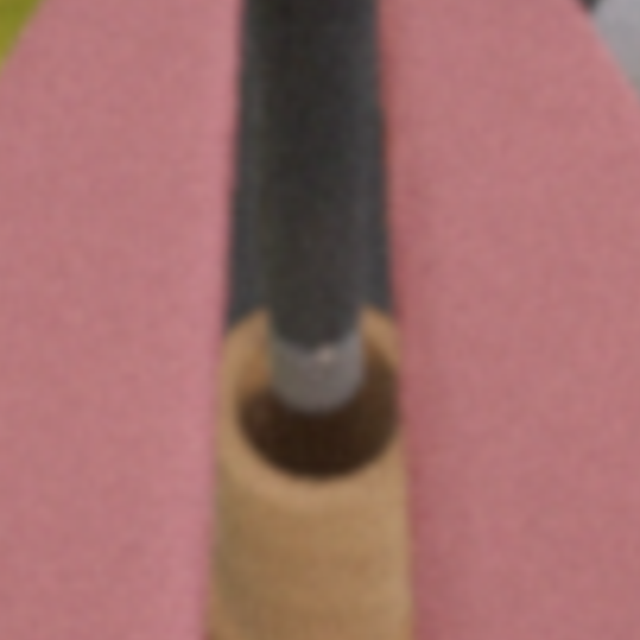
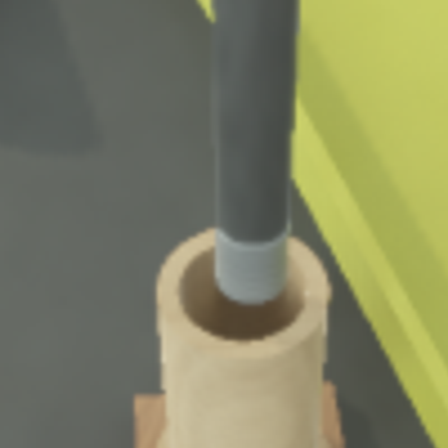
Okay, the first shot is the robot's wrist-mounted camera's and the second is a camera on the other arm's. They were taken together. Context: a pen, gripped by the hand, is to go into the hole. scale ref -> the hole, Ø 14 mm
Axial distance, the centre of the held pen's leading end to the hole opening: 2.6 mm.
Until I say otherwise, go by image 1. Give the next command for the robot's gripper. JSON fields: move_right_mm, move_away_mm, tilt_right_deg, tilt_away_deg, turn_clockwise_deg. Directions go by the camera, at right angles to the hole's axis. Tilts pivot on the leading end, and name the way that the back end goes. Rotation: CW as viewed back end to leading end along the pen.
{"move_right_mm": 0.3, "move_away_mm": -1.3, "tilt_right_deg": 0, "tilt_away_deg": 0, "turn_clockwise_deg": 0}
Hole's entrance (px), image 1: (318, 400)
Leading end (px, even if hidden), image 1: (314, 370)
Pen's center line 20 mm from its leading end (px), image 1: (313, 241)
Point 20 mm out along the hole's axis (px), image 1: (319, 275)
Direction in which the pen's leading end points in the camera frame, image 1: [0.02, 0.68, 0.74]
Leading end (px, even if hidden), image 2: (251, 281)
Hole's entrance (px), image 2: (242, 289)
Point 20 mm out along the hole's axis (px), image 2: (242, 159)
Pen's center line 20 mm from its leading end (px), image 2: (253, 146)
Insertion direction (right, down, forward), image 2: [0.01, 0.65, 0.76]
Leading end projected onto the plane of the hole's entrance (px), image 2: (251, 296)
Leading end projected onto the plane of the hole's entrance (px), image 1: (314, 385)
